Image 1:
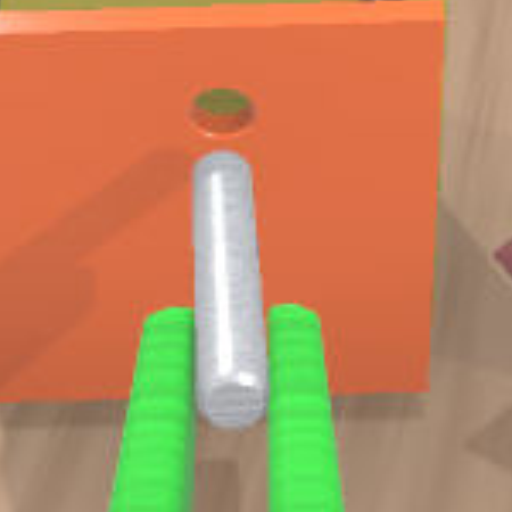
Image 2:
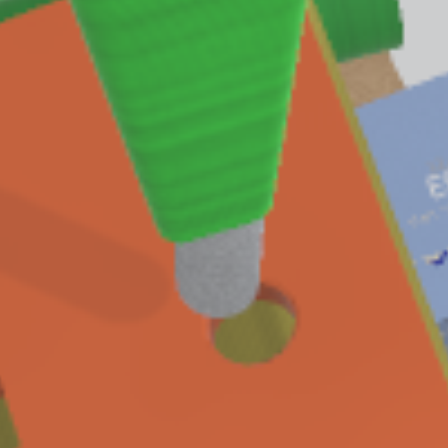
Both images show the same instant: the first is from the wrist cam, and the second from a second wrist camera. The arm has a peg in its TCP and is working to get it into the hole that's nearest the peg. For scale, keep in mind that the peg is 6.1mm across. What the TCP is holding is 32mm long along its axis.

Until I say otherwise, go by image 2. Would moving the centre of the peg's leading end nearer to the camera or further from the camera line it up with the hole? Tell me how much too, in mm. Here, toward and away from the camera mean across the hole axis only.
0.0 mm
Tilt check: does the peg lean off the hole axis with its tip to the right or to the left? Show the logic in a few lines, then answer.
Tip at (217, 283)
10 mm back along its center line: (220, 209)
If it were straight, that would be at (191, 210)
The difference has a component of 27.4 px to the right
At about 14.69 px/mm, that's 27.4 / 14.69 = 1.9 mm
Its back end leans asin(1.9 / 10) = 11° that way, so its tip points to the left
So: Left
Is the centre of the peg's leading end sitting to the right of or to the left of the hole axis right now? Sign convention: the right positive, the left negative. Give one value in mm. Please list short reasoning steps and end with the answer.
Tip at (217, 283), hole at (250, 321)
Gap along the axis ≈ 6.8 mm
Pushed straight in, it lands at (232, 327)
Its miss has a component of 19.2 px to the left
Scale that way ≈ 13.06 px/mm
Offset = 19.2 / 13.06 = 1.5 mm
So: -1.5
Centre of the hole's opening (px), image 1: (221, 114)
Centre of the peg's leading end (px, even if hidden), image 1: (221, 172)
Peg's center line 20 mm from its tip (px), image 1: (228, 308)
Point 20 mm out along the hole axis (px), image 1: (218, 266)
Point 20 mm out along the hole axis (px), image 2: (203, 177)
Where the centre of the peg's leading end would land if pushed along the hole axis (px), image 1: (222, 123)
